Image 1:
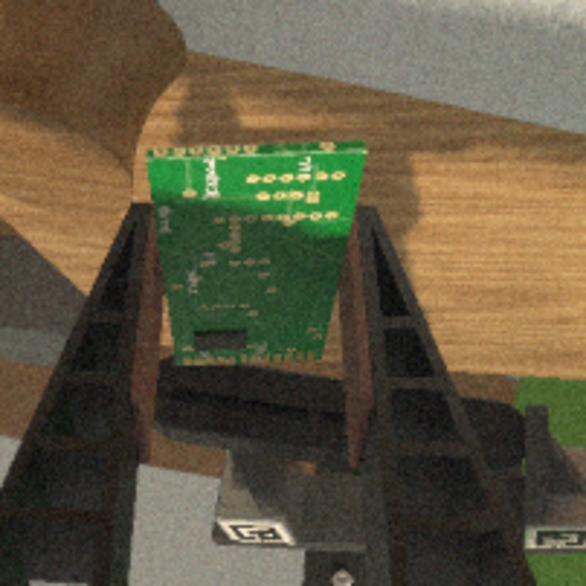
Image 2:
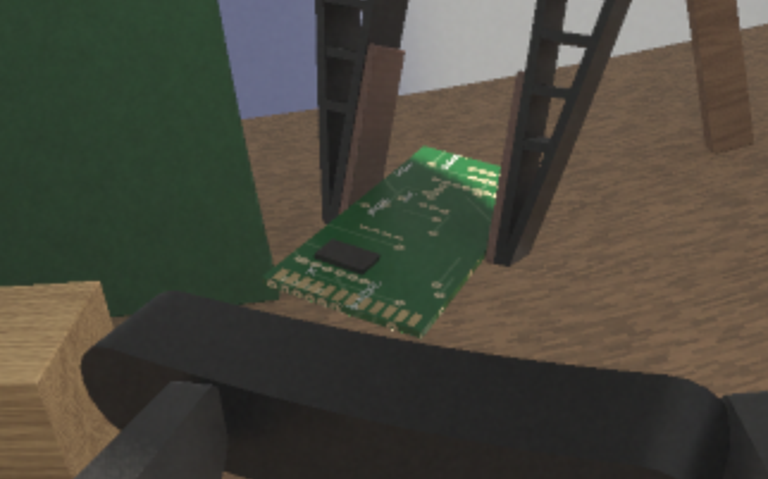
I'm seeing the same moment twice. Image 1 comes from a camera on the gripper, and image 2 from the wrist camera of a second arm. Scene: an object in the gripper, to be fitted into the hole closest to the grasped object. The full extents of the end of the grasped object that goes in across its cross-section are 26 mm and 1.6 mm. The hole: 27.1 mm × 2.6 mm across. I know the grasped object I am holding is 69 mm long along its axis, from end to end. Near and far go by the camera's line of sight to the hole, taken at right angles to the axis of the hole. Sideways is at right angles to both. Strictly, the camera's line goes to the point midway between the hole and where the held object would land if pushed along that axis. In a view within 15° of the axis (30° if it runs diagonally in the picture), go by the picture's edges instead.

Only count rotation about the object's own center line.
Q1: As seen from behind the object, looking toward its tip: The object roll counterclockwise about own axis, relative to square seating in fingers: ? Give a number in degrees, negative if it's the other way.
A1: +4

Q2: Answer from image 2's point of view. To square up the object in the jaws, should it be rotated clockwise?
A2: No

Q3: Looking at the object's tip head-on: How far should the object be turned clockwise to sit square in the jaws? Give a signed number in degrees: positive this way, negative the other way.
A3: -4
